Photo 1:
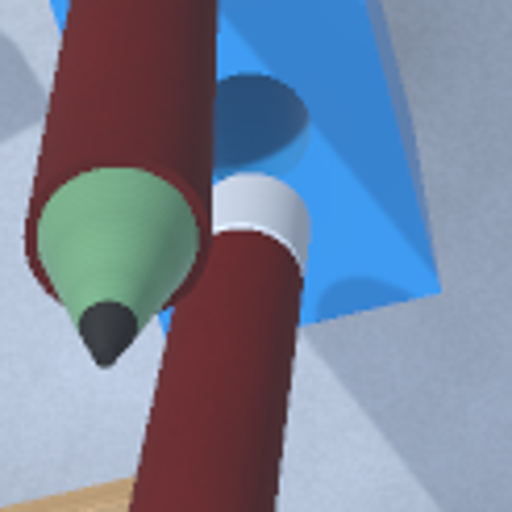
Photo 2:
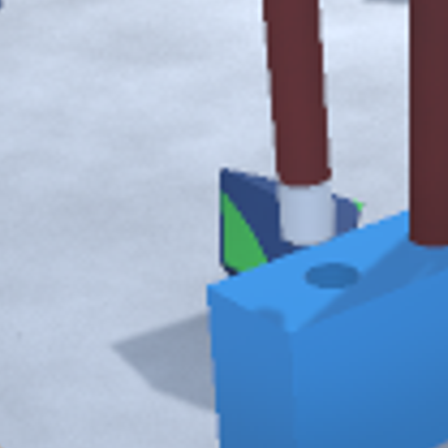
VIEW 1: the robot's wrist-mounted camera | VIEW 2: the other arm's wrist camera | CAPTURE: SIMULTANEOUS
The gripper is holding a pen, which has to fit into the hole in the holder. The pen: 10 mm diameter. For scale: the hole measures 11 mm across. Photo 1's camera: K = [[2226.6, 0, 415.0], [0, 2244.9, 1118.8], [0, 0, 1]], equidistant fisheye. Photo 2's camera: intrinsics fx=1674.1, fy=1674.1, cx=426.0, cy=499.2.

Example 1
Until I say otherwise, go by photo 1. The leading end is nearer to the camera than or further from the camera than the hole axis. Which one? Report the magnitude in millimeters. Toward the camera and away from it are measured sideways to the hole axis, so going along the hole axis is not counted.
4.8 mm further
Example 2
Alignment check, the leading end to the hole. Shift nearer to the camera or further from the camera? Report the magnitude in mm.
4.8 mm nearer
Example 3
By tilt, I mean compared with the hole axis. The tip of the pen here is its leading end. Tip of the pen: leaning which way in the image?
Right
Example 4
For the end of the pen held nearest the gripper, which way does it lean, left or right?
left
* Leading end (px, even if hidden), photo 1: (252, 221)
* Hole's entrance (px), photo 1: (248, 130)
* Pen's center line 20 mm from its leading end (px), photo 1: (233, 329)
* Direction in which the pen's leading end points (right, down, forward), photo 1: [0.02, -0.74, 0.67]
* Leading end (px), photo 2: (308, 238)
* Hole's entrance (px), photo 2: (332, 275)
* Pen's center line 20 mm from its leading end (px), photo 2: (300, 135)
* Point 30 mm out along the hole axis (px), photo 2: (327, 127)
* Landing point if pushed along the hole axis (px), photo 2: (310, 281)
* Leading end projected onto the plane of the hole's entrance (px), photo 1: (252, 178)
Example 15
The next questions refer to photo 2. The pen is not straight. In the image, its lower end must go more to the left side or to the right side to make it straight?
left
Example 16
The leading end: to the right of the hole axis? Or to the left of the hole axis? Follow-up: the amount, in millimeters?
4.2 mm left
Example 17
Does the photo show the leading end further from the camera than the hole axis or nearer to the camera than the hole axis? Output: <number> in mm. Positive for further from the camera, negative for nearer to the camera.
-2.2
